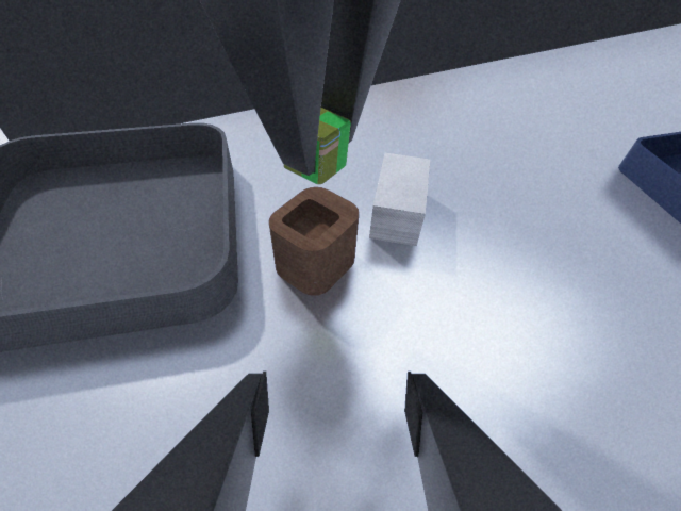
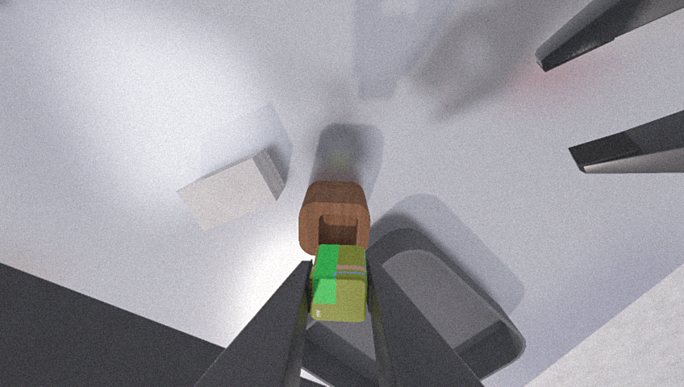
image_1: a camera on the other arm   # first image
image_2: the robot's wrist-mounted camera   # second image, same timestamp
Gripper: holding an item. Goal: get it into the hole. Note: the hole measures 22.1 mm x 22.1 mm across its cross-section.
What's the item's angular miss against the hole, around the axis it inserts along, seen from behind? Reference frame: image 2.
3 degrees counterclockwise

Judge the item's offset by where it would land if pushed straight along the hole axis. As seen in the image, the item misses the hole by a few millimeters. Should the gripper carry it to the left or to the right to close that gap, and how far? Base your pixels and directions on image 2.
To the left, 1.5 mm

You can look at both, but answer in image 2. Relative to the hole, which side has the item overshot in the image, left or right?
Right

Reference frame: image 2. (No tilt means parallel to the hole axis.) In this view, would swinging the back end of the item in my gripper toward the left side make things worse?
Yes

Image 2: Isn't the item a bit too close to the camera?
Yes

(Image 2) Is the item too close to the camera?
Yes.

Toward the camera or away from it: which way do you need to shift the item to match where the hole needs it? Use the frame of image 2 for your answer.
Away
